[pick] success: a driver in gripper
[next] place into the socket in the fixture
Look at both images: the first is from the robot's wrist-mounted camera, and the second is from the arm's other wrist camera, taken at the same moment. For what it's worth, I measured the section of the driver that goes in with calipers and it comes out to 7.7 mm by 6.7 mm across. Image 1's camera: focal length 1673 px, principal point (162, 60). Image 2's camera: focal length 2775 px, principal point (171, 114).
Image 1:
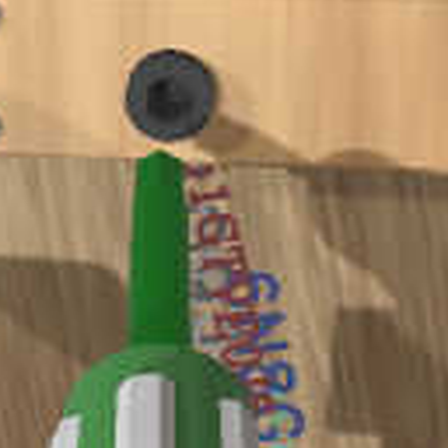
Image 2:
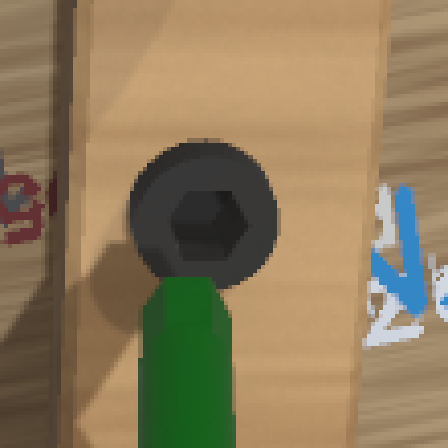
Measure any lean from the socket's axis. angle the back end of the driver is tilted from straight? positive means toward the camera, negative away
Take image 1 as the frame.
-6°
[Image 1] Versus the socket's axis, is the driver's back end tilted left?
No
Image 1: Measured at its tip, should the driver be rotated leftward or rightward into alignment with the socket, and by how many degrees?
Rightward, 5°
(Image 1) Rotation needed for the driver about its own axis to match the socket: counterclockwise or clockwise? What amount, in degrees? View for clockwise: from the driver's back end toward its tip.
Clockwise, 1 deg
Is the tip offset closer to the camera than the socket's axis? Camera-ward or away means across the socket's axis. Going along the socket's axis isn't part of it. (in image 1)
No
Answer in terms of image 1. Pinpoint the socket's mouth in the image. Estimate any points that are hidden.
(169, 100)
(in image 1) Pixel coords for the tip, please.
(159, 171)
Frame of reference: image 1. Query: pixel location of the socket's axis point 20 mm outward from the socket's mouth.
(159, 145)
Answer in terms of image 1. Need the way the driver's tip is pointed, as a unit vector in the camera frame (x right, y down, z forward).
[0.00, -0.41, 0.91]
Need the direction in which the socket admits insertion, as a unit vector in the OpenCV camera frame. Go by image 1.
[0.07, -0.29, 0.95]
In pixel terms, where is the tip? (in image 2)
(185, 309)
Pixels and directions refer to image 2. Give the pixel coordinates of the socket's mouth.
(207, 225)
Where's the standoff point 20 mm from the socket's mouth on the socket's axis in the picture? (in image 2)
(239, 316)
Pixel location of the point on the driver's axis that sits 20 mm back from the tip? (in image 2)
(186, 429)
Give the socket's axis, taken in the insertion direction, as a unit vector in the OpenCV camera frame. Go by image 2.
[-0.13, -0.35, 0.93]
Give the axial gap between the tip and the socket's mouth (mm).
18.5 mm
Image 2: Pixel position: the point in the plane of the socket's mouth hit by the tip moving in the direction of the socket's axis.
(159, 225)
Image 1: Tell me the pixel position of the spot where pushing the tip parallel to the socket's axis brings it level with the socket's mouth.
(168, 128)
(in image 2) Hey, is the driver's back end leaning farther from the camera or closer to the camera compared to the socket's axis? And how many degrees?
Farther, 1 deg
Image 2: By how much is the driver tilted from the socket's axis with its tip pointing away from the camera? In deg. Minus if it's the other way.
-1
